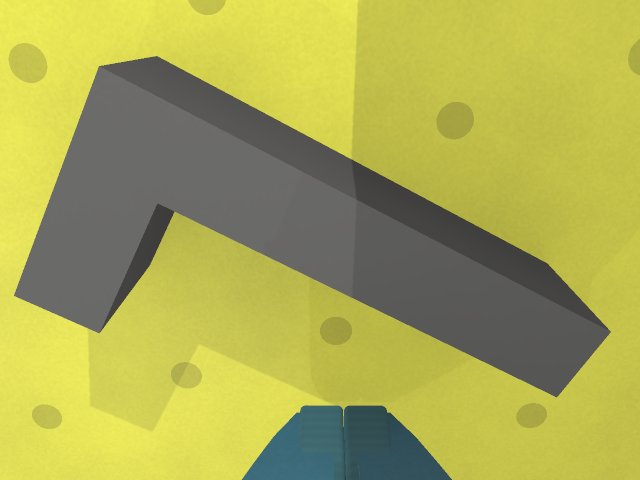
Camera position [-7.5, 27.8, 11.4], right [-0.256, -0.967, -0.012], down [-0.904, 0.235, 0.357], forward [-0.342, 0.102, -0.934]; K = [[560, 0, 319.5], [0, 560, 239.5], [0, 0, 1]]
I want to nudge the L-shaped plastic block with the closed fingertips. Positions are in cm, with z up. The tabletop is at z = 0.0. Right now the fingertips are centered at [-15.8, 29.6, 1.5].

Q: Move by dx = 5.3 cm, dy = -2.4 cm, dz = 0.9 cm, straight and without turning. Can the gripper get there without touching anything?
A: No.

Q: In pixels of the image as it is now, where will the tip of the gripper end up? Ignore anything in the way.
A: [405, 202]

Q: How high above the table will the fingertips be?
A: 2.3 cm

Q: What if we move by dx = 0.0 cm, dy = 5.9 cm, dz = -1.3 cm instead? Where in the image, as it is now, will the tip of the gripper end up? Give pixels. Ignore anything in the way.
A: [115, 452]

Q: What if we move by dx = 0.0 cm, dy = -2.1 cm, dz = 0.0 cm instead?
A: [438, 420]

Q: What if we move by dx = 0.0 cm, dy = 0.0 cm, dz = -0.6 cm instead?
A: [341, 420]

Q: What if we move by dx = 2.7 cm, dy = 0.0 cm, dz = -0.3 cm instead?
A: [310, 328]
